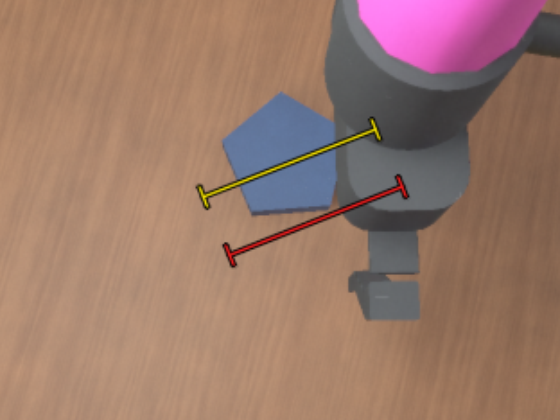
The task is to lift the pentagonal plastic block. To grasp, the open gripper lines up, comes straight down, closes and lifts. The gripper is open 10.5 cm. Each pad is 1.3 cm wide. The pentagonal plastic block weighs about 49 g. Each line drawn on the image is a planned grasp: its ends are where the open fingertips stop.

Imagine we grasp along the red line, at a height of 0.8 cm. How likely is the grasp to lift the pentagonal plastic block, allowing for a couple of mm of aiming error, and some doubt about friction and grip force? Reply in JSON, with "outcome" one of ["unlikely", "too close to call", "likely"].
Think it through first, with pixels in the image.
Open fingertips: [229, 255] and [402, 186]
Way in: clear.
The fingers overlap it by 0.9 cm from their tips.
They only catch its edge, so the first finger pushes it aside.
Answer: {"outcome": "unlikely"}
